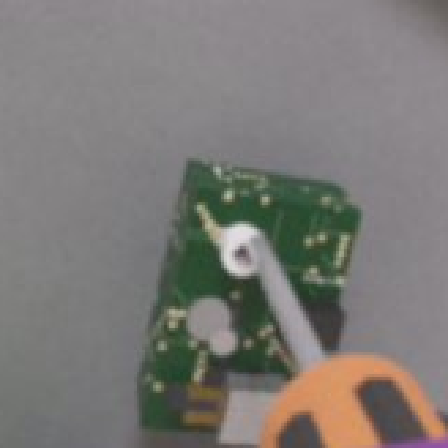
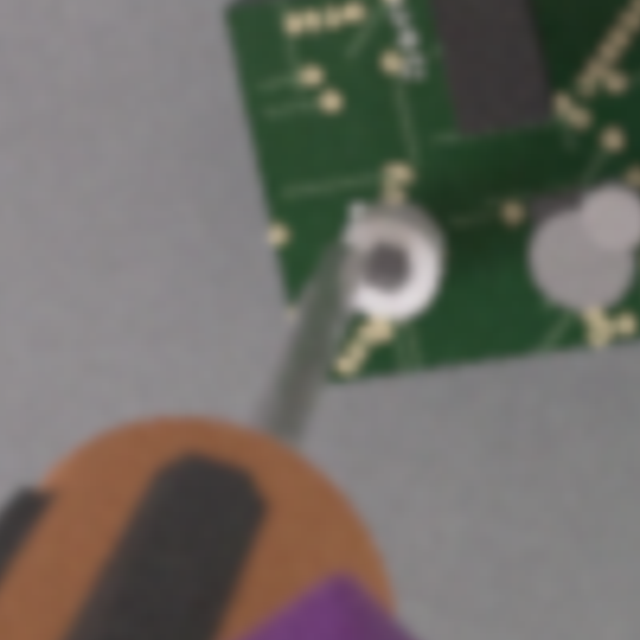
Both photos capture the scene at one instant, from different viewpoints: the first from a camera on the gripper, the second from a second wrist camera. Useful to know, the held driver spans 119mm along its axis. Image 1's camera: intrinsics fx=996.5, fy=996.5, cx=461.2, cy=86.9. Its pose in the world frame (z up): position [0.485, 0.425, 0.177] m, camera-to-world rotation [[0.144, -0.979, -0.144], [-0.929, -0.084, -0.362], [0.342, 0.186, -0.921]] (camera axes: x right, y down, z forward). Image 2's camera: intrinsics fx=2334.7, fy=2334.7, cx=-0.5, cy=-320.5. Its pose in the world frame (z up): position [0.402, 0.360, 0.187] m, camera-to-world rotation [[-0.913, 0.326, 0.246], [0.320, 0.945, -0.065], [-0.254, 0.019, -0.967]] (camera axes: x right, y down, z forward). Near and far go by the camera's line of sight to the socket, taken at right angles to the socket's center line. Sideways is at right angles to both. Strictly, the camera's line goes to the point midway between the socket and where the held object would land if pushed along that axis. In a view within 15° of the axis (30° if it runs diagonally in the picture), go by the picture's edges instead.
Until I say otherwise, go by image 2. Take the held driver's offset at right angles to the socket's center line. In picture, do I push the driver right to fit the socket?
Yes

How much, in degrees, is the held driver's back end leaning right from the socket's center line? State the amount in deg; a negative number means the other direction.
0

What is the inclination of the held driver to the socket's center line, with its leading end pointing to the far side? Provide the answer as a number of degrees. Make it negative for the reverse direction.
0
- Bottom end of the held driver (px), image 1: (256,243)
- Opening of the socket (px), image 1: (244,255)
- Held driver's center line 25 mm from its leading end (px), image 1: (285,304)
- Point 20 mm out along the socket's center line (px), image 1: (265,303)
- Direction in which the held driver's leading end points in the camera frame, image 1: [-0.34, -0.19, 0.92]
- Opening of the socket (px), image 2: (386,268)
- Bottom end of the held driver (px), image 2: (344,263)
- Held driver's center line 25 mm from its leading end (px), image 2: (298,374)
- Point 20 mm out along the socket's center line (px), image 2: (356,354)
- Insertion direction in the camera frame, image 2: [0.25, -0.02, 0.97]
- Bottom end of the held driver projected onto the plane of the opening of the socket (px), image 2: (347,258)
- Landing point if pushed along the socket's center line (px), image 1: (255,240)
